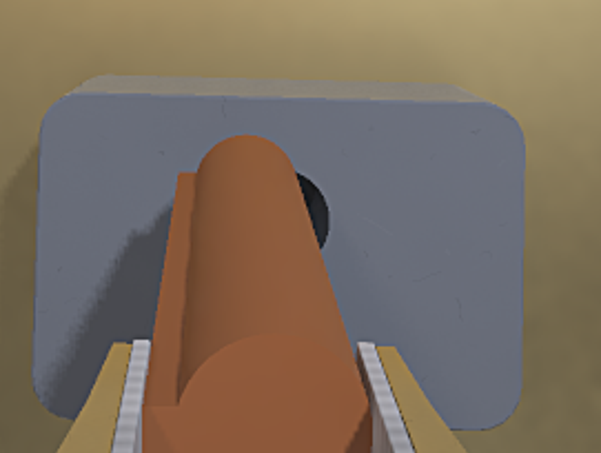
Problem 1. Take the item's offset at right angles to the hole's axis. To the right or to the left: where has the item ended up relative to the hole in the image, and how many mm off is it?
To the left, 8 mm
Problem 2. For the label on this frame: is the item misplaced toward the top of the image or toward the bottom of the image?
Top
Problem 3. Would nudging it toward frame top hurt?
Yes
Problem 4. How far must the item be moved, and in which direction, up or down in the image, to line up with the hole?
14 mm down
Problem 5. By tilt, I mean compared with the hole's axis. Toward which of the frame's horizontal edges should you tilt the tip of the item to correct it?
Toward the bottom edge
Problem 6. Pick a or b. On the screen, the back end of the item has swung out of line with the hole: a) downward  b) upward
a
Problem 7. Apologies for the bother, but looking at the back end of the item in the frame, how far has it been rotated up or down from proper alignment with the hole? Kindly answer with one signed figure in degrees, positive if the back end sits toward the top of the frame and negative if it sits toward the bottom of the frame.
-3°
